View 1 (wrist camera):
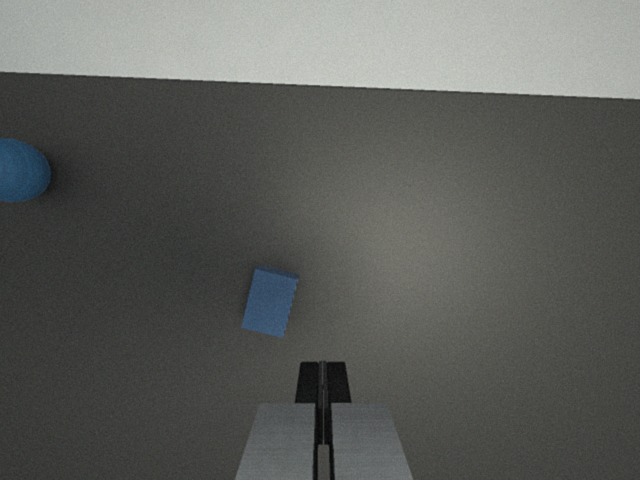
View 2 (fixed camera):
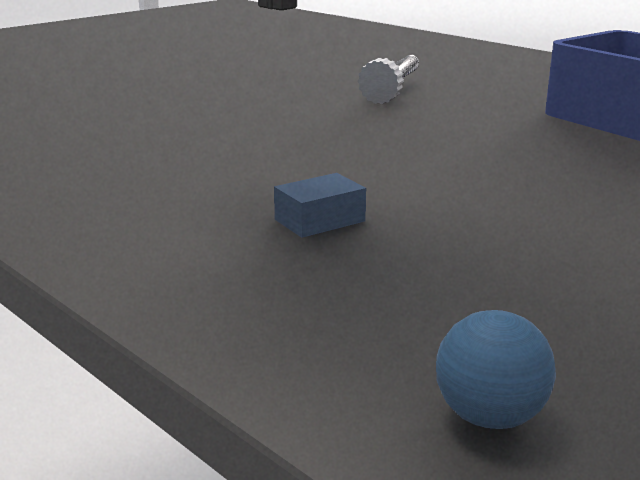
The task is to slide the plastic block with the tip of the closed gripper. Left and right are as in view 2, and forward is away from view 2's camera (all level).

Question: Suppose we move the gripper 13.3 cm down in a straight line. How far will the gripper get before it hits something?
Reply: About 11.9 cm
